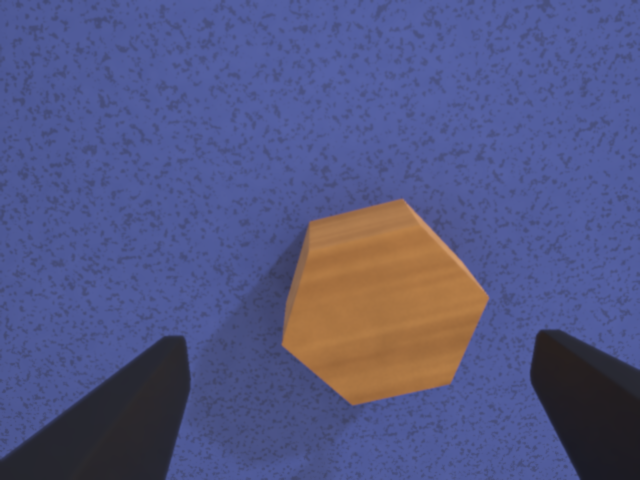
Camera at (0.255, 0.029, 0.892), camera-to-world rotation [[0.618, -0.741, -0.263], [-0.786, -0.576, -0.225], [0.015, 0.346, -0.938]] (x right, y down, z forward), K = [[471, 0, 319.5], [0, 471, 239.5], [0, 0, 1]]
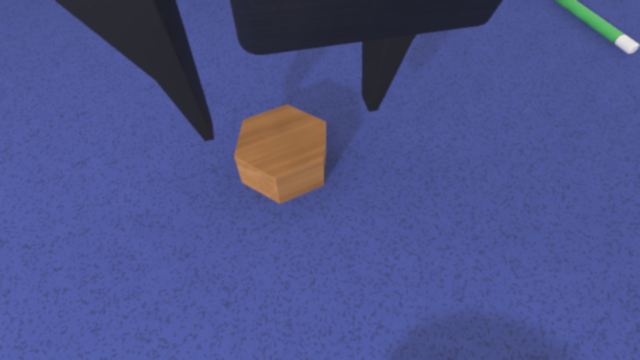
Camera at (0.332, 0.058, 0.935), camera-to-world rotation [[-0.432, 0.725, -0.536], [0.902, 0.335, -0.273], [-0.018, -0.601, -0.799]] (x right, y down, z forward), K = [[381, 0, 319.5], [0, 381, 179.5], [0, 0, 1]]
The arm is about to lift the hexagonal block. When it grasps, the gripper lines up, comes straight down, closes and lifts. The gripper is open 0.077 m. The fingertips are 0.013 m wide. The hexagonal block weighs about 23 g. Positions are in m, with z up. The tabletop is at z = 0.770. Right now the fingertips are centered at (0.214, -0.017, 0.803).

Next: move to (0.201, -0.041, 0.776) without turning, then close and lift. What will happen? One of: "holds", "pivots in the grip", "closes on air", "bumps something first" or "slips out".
slips out

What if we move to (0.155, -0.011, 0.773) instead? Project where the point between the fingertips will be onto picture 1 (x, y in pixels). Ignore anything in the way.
(218, 418)
